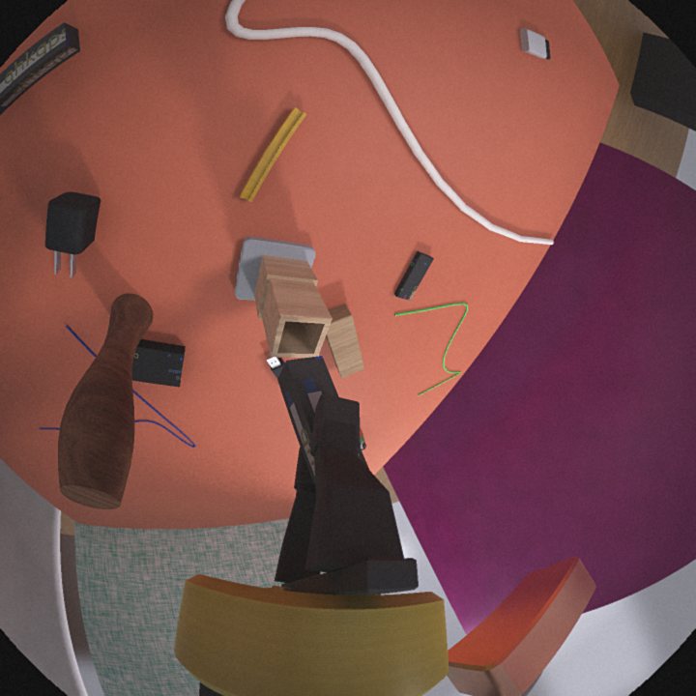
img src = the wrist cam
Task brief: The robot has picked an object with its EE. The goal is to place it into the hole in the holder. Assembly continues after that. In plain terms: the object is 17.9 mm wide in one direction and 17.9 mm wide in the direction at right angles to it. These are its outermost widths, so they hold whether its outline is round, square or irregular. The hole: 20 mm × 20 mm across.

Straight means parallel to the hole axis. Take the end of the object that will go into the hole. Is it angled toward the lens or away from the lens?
Toward the lens
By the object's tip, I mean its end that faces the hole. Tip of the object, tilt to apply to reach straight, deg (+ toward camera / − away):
-18°
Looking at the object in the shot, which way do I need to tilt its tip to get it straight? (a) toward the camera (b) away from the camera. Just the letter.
b
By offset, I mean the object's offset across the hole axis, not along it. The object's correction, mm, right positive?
5 mm
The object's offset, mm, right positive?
-5 mm
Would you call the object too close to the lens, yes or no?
No
